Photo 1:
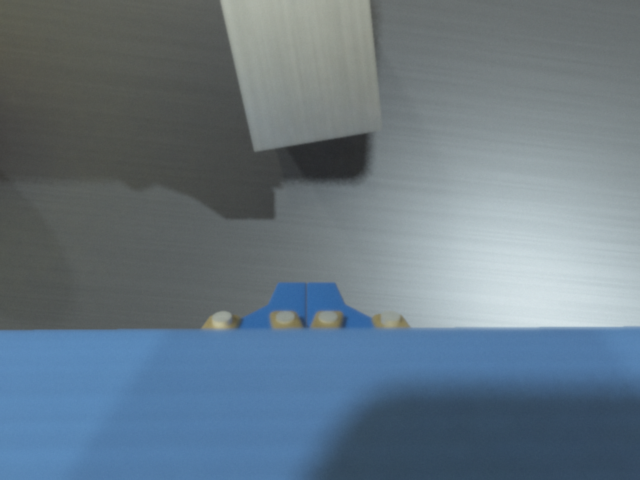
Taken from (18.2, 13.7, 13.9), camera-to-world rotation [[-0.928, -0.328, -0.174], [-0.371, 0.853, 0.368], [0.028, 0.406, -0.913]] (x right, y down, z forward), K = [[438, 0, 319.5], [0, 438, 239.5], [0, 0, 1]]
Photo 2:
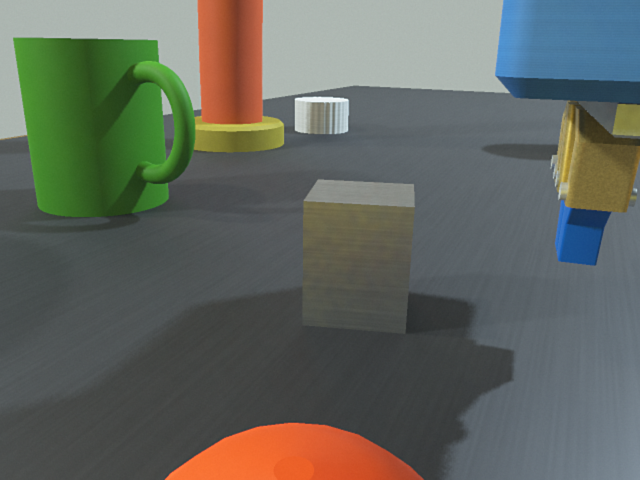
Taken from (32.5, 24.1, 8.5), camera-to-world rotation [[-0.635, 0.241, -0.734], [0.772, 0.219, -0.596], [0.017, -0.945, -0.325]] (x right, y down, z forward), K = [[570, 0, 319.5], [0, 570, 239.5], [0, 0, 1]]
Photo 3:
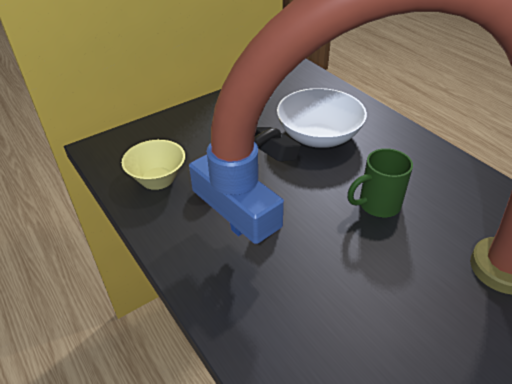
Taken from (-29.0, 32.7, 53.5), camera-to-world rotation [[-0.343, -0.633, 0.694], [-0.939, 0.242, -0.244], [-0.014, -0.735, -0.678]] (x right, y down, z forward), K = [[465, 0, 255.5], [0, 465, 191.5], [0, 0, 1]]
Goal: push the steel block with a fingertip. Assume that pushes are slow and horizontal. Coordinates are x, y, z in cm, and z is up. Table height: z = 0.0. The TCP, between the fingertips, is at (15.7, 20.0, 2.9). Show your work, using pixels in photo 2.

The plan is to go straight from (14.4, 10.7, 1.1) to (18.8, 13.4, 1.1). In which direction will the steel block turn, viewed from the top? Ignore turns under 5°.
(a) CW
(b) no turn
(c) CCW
Center of mass: (359, 252)
Path: (345, 232) to (329, 279)
Looking along the push, its line passes 0.9 cm right of the center of mass.
Pushing on the right turns it counterclockwise.
Answer: c
